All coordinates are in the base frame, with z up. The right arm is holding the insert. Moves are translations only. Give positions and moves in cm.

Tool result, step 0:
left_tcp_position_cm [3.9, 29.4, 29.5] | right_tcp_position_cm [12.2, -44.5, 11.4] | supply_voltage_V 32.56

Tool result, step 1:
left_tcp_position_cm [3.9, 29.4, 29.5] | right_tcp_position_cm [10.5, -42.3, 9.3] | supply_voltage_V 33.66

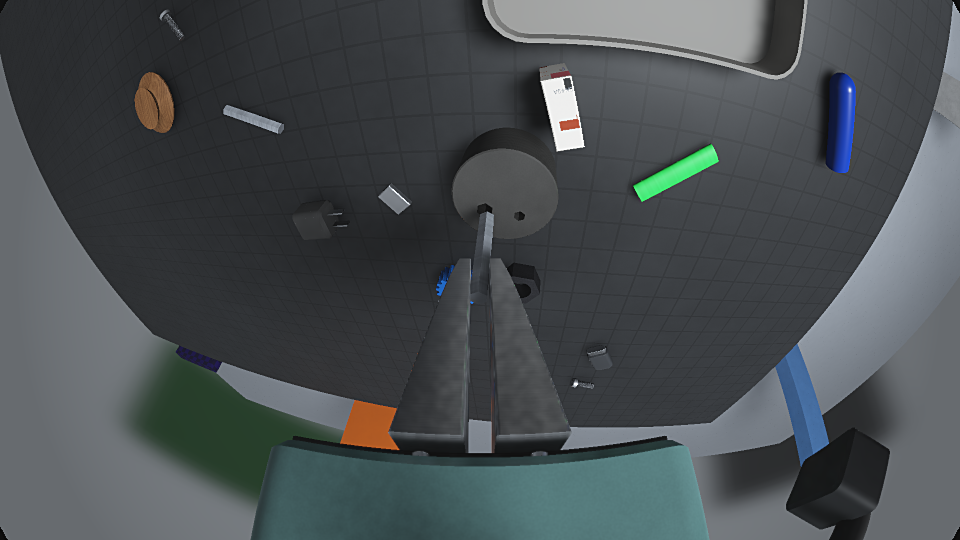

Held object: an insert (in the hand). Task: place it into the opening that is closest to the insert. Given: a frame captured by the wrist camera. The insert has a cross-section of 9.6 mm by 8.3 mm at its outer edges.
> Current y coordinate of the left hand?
29.4
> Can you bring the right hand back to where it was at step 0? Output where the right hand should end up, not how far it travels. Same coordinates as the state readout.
[12.2, -44.5, 11.4]
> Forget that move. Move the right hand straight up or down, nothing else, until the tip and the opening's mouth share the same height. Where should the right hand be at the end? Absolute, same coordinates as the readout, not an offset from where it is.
[10.5, -42.3, 8.1]
